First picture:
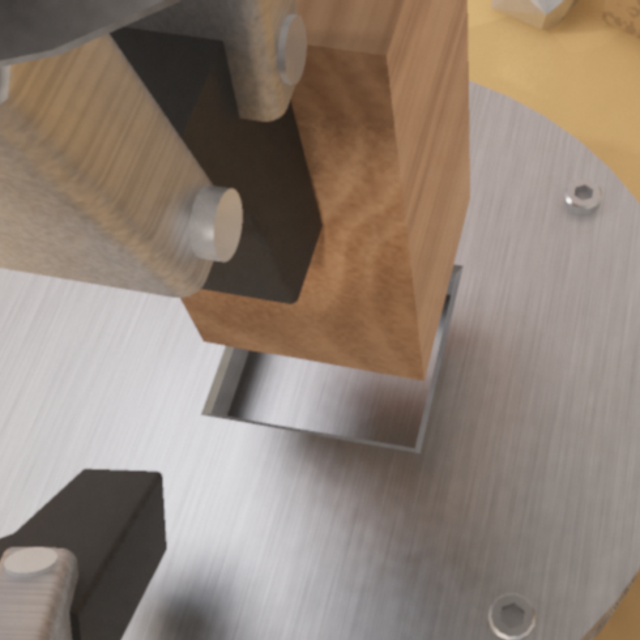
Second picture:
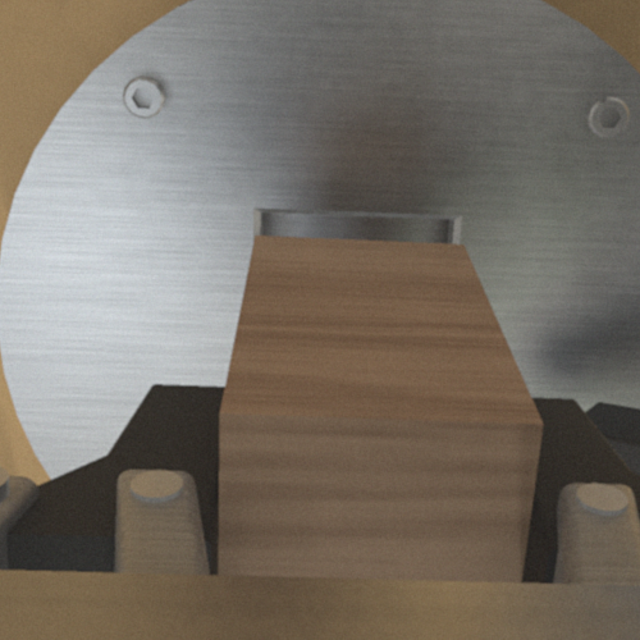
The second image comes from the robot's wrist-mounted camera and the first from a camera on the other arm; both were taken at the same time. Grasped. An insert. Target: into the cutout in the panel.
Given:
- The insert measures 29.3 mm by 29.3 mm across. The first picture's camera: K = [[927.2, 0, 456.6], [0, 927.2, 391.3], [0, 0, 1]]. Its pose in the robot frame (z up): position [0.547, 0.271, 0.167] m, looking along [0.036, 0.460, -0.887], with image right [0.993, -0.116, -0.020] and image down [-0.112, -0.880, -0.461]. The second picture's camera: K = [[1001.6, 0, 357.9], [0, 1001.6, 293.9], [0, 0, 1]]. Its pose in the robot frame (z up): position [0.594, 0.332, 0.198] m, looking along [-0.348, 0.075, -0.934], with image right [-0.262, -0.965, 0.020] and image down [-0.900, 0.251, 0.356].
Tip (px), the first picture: (341, 267)
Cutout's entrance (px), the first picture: (337, 337)
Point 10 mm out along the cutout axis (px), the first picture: (327, 301)
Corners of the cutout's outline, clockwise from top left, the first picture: (268, 241), (456, 270), (414, 445), (209, 410)
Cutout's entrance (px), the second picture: (353, 308)
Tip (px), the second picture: (354, 336)
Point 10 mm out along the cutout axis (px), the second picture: (354, 332)
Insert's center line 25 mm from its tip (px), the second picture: (361, 417)
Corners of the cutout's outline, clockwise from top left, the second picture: (259, 214), (455, 221), (440, 396), (257, 390)
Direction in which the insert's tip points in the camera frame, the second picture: [-0.04, -0.35, 0.93]
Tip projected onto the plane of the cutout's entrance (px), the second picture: (352, 290)
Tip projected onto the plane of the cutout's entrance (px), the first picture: (358, 339)
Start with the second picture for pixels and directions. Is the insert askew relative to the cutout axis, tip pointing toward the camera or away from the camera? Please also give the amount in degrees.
0°
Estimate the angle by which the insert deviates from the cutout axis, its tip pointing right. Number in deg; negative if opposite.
-1
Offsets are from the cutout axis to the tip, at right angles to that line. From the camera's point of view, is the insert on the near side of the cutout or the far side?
The near side.
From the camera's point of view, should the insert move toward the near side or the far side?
Toward the far side.
